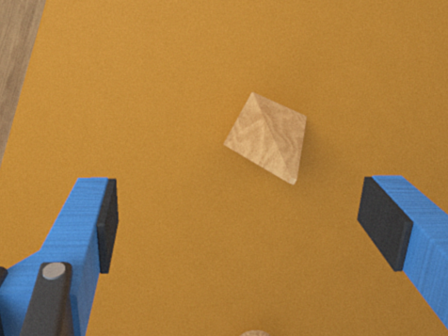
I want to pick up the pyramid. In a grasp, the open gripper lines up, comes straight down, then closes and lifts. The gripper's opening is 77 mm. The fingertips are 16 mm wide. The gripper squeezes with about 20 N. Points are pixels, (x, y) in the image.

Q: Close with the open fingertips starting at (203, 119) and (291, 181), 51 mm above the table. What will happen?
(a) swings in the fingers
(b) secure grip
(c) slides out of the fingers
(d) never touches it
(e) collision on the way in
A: b
